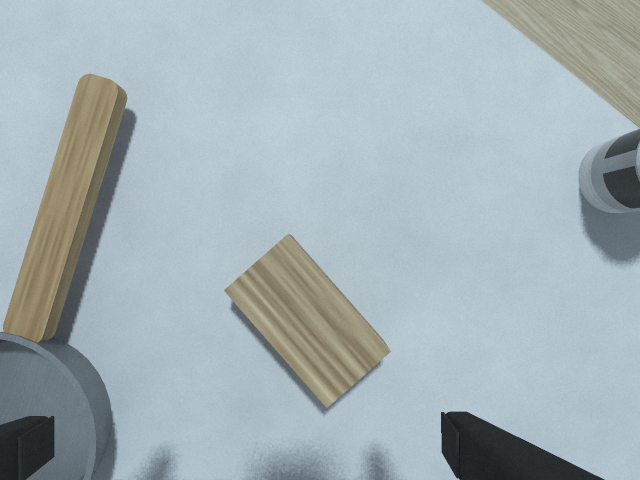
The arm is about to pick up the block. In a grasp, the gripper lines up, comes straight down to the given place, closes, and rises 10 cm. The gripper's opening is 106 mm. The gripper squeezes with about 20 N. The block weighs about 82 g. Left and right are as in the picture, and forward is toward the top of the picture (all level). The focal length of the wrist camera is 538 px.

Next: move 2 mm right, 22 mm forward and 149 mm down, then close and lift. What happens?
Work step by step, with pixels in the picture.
Open fingertips: (192, 300) and (384, 298)
Their height above the table: 23 mm
Way in: clear.
The fingers overlap it by 14 mm from their tips.
Width at the pads: 68 mm
Once gripped, the pads press on it about 20° from head-on.
Weight: about 82 g
Center of mass: (308, 316), 14 mm horizontally from the middle of where it's gripped
The pads can hold that.
Answer: It's held firmly, and lifts cleanly.

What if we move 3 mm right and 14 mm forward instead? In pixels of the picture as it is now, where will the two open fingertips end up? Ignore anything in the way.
(64, 384) and (450, 380)

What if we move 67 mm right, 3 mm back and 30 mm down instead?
(303, 411) and (623, 408)

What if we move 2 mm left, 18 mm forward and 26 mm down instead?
(89, 350) and (417, 346)

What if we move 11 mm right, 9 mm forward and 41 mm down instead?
(142, 369) and (444, 365)

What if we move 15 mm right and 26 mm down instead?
(141, 408) and (471, 404)

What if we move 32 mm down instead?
(102, 402) and (419, 398)
